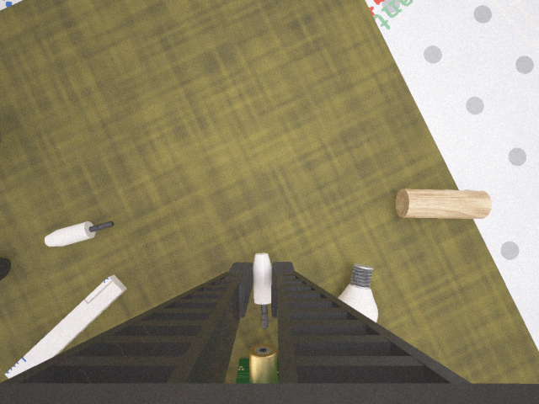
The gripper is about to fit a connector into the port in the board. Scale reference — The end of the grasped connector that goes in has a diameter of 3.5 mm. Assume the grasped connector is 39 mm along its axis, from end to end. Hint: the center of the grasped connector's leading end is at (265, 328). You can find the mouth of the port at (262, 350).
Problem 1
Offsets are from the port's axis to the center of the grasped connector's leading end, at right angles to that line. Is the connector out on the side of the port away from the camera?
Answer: No

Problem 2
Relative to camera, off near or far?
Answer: Near

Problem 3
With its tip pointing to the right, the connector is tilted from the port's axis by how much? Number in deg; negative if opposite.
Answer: 2

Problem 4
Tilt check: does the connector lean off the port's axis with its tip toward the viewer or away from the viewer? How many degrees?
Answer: toward, 1°

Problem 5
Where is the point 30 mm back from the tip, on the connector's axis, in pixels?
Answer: (262, 271)

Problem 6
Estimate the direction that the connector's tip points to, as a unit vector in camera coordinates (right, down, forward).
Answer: [0.05, 1.00, -0.04]

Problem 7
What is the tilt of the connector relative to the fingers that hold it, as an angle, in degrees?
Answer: 93°

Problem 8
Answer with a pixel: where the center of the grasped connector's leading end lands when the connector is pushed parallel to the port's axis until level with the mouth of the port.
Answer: (265, 351)
